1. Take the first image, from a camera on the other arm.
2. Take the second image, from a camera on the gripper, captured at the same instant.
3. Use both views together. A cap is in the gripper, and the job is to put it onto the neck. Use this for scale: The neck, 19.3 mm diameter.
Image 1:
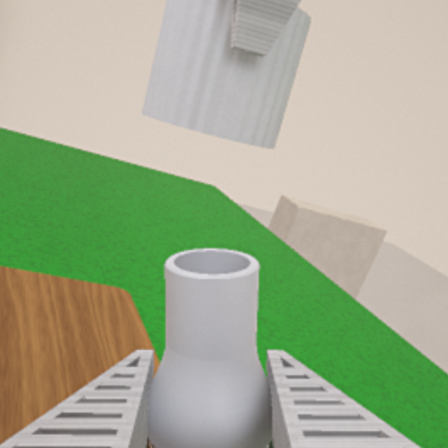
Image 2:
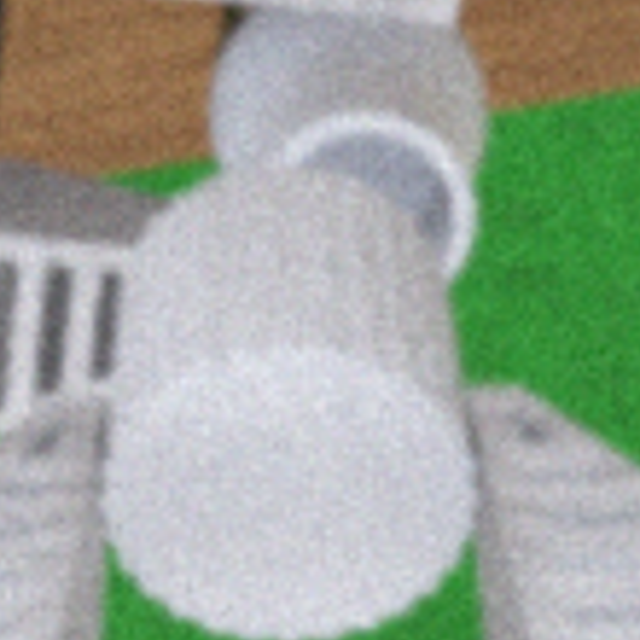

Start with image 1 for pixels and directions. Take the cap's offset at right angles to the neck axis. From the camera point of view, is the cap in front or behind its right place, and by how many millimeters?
In front, 7.6 mm
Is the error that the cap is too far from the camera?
No
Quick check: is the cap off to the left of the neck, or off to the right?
It's off to the left.
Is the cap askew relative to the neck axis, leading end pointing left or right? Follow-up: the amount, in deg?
14 degrees left
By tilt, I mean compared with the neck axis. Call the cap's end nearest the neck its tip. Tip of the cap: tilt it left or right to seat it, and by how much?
Right by 14°
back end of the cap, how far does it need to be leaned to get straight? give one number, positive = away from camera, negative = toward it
-2°
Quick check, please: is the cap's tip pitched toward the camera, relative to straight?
Yes
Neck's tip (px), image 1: [212, 261]
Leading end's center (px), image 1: [208, 131]
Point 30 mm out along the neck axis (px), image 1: [214, 110]
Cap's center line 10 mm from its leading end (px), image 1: [223, 73]
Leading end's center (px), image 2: [283, 304]
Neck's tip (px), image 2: [365, 218]
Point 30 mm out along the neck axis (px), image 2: [386, 346]
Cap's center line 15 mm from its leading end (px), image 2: [287, 433]
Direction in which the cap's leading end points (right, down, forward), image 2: [0.00, -0.46, 0.89]
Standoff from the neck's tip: 26.8 mm
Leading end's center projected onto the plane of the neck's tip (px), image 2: [280, 196]
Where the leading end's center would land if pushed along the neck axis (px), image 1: [206, 273]
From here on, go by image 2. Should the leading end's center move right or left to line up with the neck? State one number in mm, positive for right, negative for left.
7.2
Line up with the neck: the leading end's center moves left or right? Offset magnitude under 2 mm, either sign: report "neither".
Right
